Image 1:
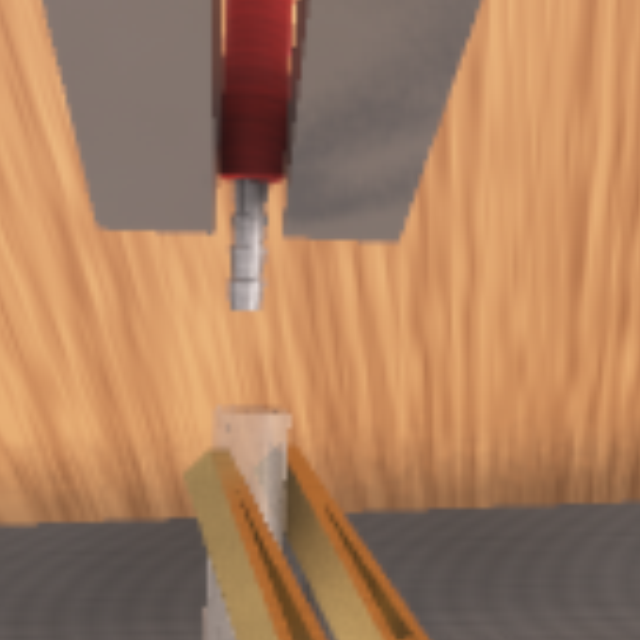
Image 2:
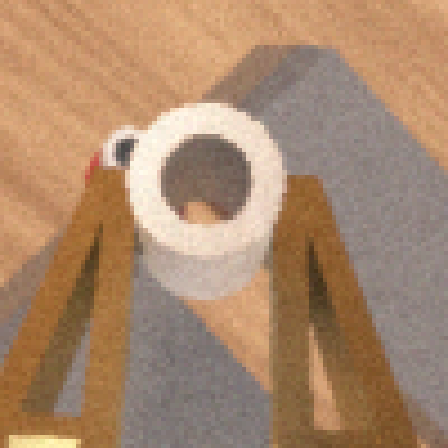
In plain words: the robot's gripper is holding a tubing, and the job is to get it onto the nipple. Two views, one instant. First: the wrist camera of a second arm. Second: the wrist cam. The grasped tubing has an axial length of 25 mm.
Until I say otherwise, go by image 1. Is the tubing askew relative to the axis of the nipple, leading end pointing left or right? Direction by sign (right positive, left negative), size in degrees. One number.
0
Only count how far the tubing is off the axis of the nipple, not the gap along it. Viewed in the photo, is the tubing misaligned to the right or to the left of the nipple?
Right
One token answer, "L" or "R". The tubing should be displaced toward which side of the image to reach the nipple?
L
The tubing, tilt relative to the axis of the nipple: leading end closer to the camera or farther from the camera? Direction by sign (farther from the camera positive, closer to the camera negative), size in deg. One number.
0
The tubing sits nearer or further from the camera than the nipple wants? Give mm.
Nearer, 8 mm.
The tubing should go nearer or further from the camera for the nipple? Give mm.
Further, 8 mm.
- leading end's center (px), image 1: (252, 407)
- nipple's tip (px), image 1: (245, 310)
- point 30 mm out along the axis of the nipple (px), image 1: (232, 582)
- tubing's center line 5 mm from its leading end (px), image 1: (250, 455)
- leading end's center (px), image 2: (203, 238)
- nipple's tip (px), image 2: (128, 152)
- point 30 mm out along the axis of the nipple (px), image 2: (112, 65)
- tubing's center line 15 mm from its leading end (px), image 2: (204, 206)
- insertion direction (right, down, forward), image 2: [0.09, 0.18, 0.98]
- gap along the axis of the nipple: 10 mm
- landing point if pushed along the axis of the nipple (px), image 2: (203, 255)
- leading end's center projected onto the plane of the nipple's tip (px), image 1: (256, 312)
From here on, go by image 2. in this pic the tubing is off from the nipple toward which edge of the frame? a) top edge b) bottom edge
b
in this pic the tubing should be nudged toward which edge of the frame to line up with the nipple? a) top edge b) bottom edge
a
